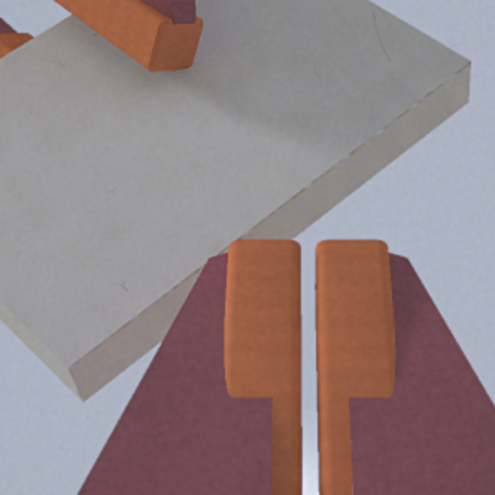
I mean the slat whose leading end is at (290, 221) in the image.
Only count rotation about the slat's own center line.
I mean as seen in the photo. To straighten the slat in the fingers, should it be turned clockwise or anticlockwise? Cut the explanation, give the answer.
clockwise
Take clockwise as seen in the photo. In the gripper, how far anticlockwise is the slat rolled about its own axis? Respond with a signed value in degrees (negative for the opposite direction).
+30.4
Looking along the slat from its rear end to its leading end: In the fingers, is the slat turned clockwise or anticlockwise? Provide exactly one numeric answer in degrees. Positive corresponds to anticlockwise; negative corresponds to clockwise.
-30.4
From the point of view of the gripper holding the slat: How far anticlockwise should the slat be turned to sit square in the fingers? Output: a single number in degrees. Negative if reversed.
+30.4
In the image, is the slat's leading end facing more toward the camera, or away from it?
toward
